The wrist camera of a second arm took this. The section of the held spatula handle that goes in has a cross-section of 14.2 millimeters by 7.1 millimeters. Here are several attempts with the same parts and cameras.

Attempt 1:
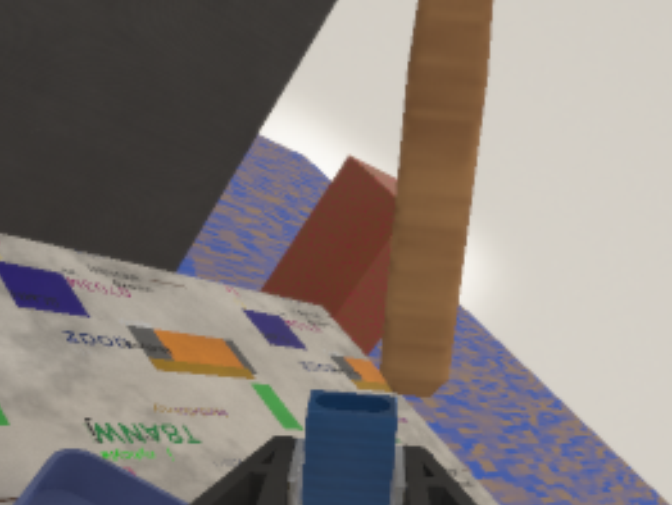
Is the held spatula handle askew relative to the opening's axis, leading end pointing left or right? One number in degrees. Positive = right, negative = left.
0
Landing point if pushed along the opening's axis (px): (411, 403)

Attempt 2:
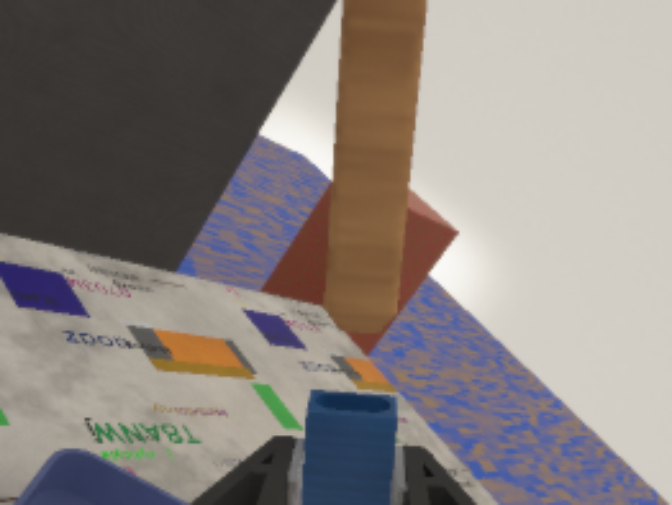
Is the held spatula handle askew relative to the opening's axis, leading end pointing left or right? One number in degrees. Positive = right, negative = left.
0
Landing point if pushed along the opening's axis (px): (353, 402)

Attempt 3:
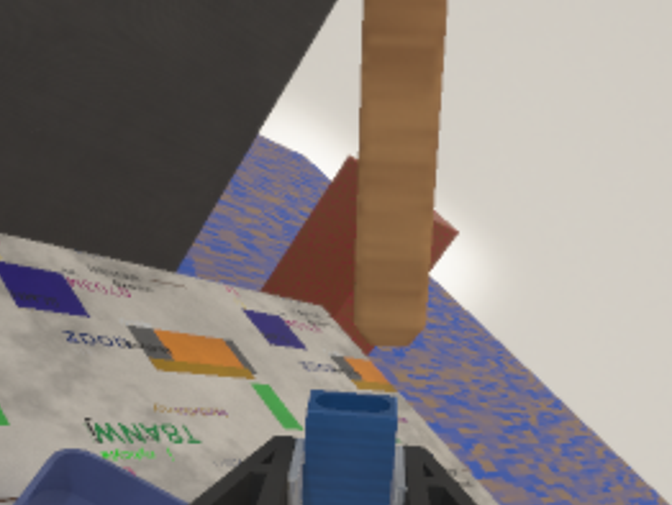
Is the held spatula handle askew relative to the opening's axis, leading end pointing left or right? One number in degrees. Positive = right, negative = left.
3
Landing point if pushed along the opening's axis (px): (382, 406)

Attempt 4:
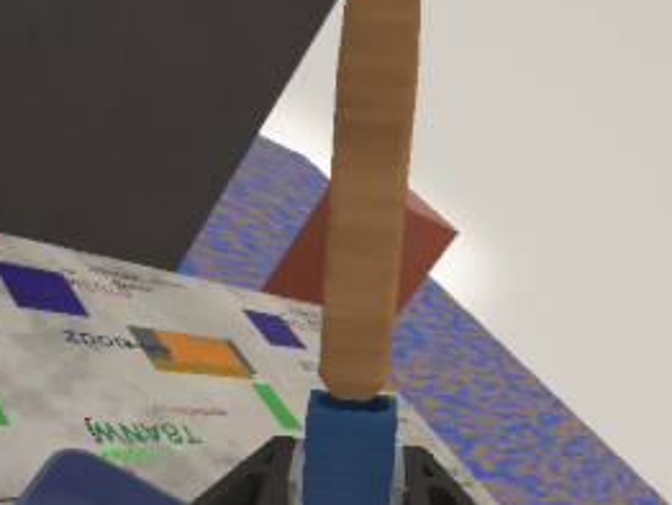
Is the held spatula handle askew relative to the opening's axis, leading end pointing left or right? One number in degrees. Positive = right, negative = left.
0
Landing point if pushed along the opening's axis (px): (351, 402)

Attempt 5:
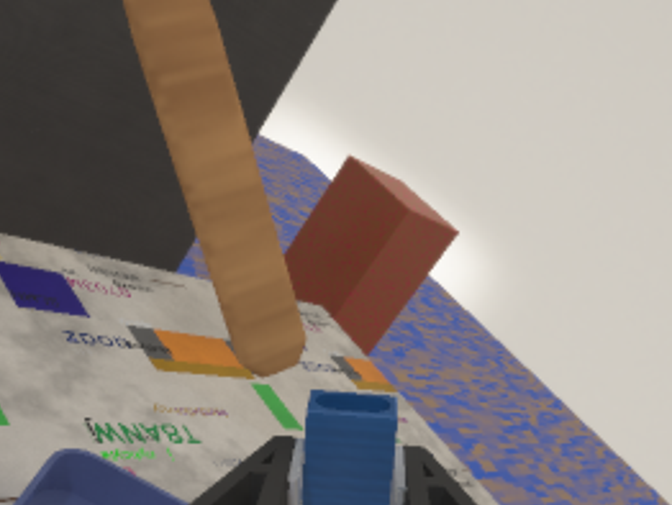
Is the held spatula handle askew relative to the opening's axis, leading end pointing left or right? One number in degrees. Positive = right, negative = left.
18
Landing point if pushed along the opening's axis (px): (277, 406)
